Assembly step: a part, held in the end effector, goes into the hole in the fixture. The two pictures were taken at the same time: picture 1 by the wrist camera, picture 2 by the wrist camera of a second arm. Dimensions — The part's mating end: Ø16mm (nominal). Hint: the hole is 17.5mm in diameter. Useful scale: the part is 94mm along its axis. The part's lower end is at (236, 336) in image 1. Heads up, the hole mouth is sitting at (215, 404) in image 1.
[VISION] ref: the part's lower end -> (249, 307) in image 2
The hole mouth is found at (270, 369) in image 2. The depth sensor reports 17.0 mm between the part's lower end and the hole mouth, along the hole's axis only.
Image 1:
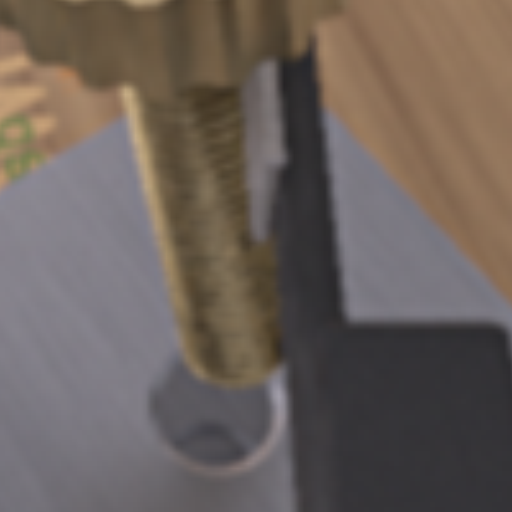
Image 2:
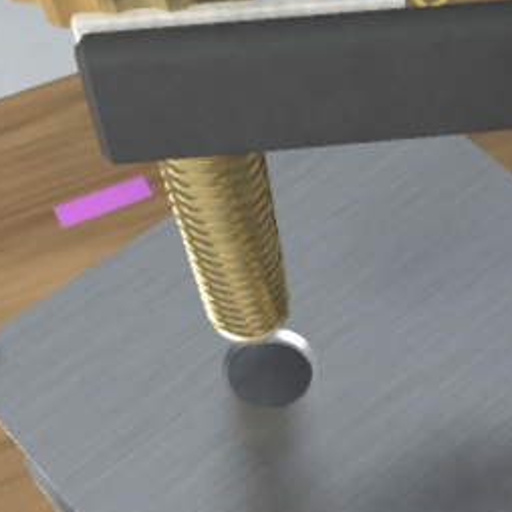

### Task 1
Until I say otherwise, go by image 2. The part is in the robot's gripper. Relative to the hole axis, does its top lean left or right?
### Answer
left
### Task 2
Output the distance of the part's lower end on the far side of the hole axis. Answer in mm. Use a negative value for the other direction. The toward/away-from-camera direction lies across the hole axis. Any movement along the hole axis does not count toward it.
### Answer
2.6
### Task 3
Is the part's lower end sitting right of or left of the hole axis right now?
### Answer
left
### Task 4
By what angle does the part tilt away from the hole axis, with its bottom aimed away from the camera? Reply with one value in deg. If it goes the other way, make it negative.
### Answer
6
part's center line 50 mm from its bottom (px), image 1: (201, 124)
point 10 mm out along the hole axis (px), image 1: (217, 375)
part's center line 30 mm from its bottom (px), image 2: (223, 204)
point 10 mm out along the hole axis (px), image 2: (266, 339)
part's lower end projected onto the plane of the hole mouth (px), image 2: (257, 359)
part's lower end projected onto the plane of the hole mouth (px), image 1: (232, 388)
